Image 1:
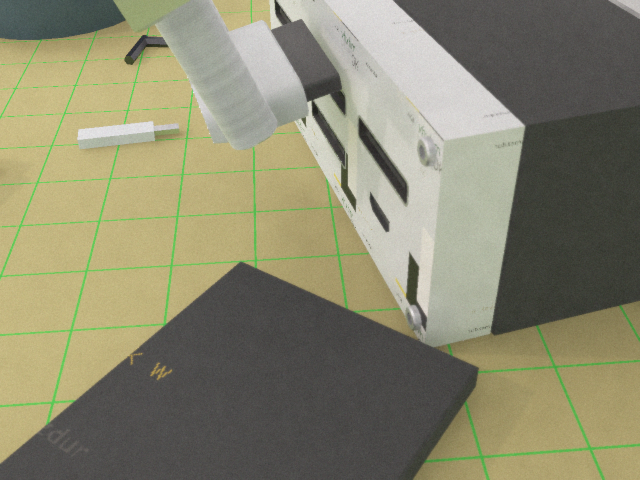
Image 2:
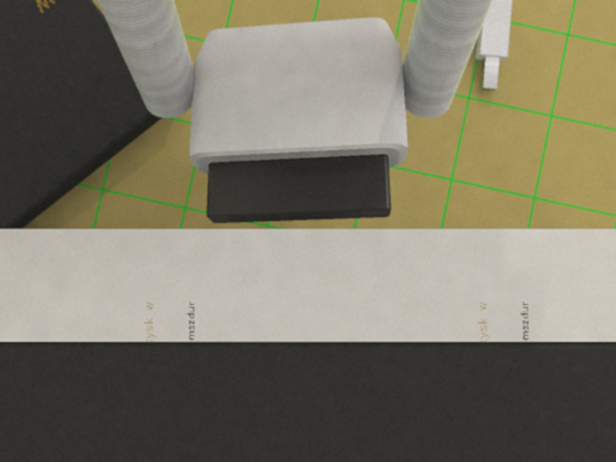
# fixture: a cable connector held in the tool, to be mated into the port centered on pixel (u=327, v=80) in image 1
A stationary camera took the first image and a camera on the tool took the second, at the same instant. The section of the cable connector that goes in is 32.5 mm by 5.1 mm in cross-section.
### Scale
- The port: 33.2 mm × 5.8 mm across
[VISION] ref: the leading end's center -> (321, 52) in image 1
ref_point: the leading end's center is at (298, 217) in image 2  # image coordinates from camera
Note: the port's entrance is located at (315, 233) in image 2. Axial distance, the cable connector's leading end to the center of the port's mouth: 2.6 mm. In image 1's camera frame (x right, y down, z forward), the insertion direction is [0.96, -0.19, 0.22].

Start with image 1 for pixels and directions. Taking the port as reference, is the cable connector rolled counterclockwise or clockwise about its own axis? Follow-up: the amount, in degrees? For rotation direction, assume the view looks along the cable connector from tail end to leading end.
Clockwise, 6°

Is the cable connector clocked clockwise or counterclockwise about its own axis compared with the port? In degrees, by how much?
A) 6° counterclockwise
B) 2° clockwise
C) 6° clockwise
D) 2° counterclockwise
C

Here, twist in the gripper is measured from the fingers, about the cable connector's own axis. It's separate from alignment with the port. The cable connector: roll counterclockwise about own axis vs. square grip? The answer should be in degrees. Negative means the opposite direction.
-6

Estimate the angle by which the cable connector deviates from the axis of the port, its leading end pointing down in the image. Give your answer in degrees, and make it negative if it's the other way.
-11

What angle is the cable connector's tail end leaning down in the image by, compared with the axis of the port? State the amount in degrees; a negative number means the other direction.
+11

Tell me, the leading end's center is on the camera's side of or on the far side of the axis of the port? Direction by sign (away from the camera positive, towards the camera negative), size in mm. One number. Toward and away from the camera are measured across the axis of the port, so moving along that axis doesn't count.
-7.4

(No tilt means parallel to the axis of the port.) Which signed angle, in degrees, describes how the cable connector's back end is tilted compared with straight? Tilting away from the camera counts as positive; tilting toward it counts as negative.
+5°

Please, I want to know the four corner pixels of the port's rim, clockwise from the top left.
(310, 48), (345, 97), (345, 116), (310, 66)

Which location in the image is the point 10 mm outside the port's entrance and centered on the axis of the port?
(293, 85)

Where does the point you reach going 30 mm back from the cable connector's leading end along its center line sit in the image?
(217, 90)

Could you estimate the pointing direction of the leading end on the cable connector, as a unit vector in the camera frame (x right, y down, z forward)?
[0.93, -0.36, 0.09]

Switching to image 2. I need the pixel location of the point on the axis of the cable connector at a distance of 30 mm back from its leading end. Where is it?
(297, 66)

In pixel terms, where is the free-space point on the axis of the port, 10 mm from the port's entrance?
(315, 182)

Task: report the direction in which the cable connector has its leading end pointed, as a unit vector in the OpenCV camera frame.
[0.01, 0.97, -0.24]

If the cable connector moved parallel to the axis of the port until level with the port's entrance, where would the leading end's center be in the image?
(298, 231)

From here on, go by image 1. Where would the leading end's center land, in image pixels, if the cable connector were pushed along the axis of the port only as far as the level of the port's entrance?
(330, 51)

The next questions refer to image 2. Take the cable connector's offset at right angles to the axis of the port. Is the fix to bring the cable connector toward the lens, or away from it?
Away from the lens, 10.3 mm.

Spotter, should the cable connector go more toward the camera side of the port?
No
